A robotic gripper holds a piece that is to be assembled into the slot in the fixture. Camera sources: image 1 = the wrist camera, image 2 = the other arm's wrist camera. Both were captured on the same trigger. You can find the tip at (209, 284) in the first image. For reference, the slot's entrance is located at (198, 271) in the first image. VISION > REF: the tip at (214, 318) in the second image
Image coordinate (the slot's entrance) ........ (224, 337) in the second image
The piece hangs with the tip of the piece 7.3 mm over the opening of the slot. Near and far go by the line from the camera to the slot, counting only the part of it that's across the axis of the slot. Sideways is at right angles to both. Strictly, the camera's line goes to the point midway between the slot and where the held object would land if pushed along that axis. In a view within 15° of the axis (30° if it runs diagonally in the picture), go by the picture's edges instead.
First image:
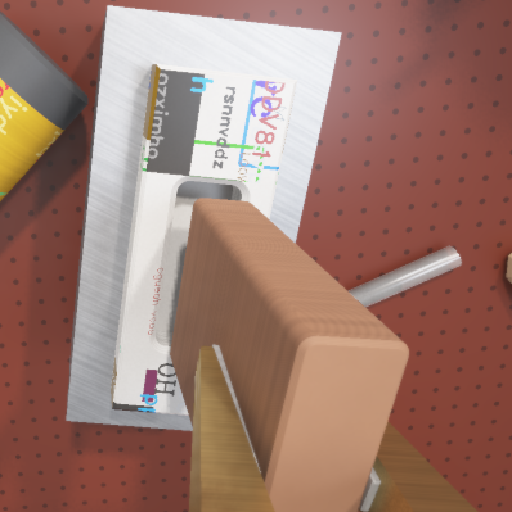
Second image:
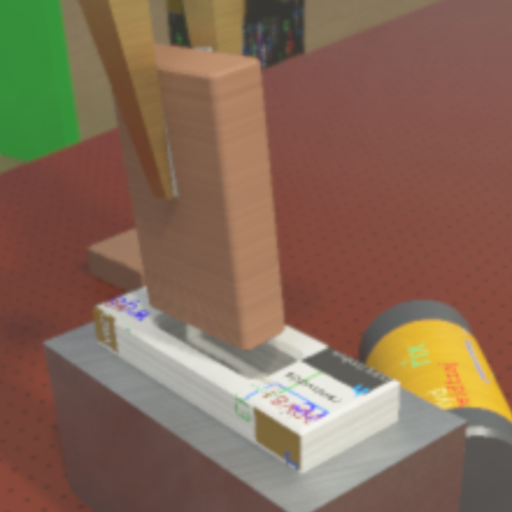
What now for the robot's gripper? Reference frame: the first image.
Swing the piece's tail end 3° closer to the camera, pivoting on its tip. Shift the piece 1.1 mm left and 2.5 mm closer to the camera. Then slide it straight in.
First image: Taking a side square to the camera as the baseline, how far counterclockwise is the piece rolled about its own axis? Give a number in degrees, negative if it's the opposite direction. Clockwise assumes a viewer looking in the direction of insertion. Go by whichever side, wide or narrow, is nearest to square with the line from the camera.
-36
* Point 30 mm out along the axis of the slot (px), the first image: (218, 308)
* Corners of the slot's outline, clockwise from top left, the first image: (179, 180), (245, 187), (214, 352), (154, 347)
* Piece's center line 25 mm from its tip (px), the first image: (231, 322)
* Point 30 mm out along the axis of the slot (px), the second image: (218, 253)
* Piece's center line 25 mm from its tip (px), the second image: (204, 247)
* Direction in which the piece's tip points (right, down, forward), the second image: [0.14, 0.82, 0.55]
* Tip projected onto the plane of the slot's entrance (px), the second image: (216, 338)
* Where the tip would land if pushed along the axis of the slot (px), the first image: (204, 275)
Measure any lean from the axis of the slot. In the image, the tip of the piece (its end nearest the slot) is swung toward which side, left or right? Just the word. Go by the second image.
right
